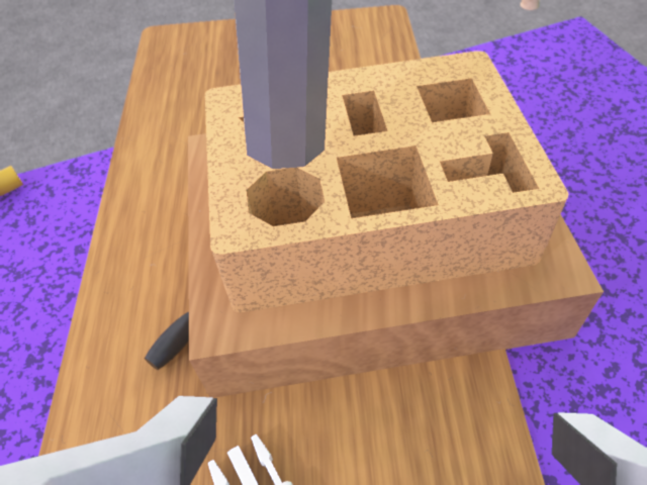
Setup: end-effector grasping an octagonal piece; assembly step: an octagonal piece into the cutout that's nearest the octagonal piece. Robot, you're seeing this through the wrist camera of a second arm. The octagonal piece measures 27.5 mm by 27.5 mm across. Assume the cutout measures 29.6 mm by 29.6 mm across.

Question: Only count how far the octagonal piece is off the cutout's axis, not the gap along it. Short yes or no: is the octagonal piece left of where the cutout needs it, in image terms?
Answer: No
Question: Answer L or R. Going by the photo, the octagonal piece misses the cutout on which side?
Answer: R
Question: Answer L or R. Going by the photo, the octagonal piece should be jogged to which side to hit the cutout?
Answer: L
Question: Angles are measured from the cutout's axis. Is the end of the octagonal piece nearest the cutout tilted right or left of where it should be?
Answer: left
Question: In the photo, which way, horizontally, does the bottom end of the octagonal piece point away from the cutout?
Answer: Left
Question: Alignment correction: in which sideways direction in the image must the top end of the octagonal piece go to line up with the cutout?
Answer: Left
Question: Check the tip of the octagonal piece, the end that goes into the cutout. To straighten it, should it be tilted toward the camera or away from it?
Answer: Away from it
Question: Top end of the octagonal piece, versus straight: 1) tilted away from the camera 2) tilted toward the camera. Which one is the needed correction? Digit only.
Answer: 2
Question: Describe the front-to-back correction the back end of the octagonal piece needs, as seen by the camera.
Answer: Leaning toward the camera
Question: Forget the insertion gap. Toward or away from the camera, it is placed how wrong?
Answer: Too far away from the camera
